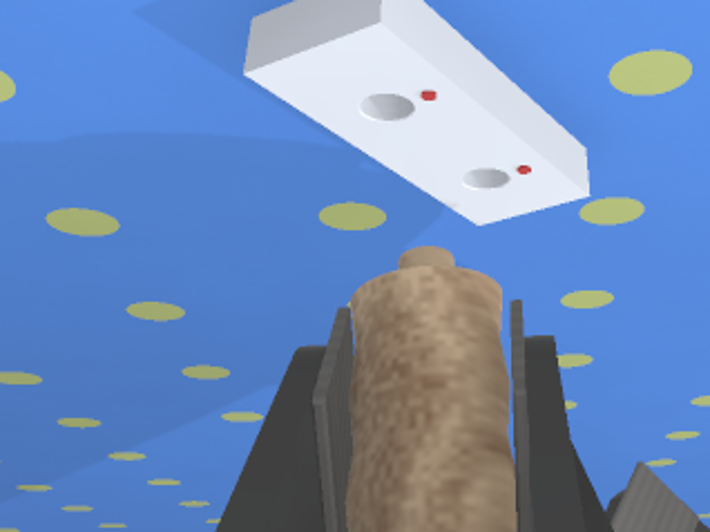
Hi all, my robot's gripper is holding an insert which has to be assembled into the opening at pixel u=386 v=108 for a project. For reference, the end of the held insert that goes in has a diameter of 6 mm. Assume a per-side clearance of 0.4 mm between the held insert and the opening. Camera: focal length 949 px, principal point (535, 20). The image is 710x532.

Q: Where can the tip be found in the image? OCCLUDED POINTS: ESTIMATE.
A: (426, 258)
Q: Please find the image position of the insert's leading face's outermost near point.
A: (426, 245)
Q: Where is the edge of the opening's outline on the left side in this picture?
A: (359, 107)
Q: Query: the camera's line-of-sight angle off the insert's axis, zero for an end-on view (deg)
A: 63
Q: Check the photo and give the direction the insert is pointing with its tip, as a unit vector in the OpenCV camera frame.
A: [-0.10, -0.75, 0.65]
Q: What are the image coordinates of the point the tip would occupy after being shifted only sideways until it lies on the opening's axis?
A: (377, 282)
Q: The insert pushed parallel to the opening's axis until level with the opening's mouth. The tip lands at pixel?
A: (429, 80)
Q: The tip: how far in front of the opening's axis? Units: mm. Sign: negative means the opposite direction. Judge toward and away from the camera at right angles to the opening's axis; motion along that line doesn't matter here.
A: +7
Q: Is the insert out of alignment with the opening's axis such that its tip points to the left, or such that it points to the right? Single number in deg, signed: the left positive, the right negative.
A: +3
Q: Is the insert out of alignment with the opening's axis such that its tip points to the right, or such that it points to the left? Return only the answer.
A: Left
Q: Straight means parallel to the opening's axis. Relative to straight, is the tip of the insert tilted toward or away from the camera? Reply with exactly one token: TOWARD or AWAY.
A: AWAY
